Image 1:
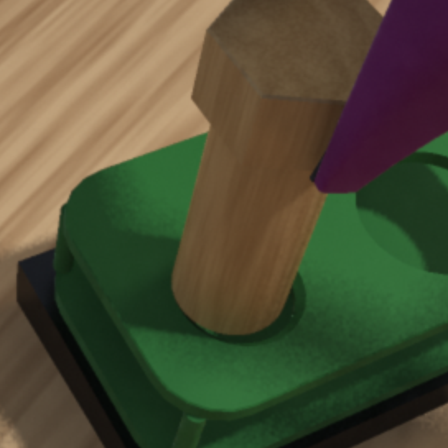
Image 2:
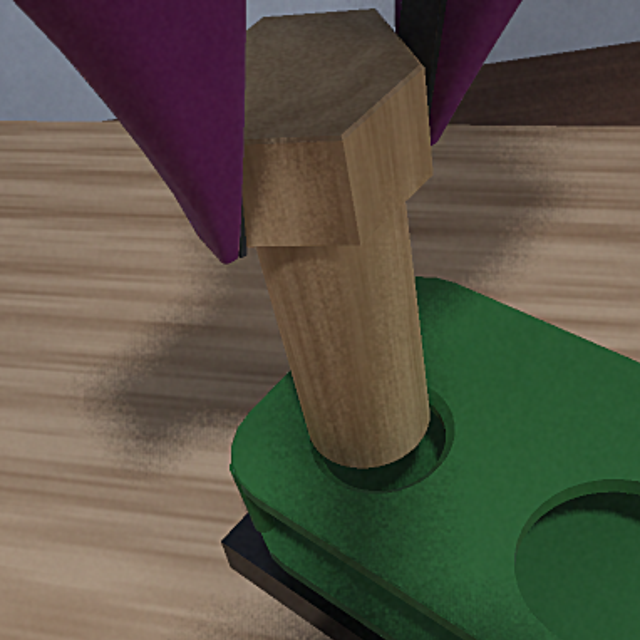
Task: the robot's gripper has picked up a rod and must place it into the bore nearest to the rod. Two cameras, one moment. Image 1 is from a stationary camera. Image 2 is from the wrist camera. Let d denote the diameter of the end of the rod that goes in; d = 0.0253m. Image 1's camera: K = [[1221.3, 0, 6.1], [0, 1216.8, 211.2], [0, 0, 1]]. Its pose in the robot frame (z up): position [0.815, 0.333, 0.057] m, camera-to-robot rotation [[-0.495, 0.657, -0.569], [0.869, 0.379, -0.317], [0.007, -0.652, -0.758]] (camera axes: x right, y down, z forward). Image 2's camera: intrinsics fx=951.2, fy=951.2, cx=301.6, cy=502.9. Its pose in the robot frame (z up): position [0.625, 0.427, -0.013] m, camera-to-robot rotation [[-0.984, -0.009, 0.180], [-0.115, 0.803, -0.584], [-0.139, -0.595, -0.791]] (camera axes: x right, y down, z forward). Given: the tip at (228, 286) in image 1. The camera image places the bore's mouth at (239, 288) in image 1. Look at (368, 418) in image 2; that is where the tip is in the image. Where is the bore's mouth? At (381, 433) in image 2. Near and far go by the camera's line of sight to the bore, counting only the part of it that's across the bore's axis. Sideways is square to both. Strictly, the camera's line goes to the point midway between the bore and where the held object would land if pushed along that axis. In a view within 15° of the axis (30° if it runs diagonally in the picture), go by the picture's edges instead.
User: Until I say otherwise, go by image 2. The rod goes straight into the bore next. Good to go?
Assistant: No. Shift the rod 2 mm right and 3 mm toward the camera. Then guide it straight in.
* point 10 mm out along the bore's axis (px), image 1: (247, 263)
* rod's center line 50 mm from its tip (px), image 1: (275, 139)
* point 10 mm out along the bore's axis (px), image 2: (375, 402)
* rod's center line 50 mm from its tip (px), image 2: (329, 226)
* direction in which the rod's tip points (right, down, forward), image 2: [0.18, 0.55, 0.81]
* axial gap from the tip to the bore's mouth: 3 mm
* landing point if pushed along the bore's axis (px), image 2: (369, 425)
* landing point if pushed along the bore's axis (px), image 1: (226, 292)
